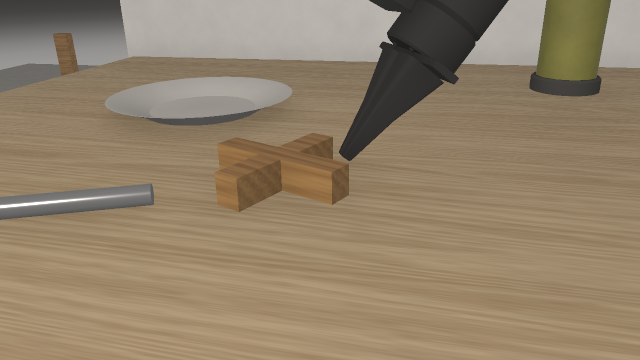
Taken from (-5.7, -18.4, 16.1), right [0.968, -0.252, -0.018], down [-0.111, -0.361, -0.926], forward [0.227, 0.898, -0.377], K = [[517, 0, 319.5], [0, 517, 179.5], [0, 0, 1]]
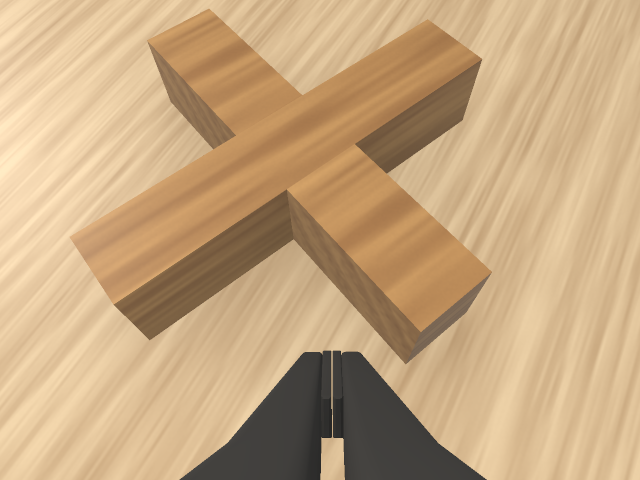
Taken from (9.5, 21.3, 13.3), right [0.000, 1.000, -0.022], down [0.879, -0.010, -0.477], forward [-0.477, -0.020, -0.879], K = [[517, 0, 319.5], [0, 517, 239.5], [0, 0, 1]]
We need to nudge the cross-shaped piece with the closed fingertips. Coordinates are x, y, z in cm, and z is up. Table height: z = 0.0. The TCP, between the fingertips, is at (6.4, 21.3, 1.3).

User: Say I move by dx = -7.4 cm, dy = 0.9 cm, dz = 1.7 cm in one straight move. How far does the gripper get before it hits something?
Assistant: About 1.6 cm

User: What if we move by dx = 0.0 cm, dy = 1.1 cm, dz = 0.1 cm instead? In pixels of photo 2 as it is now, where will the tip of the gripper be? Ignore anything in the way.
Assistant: (380, 366)
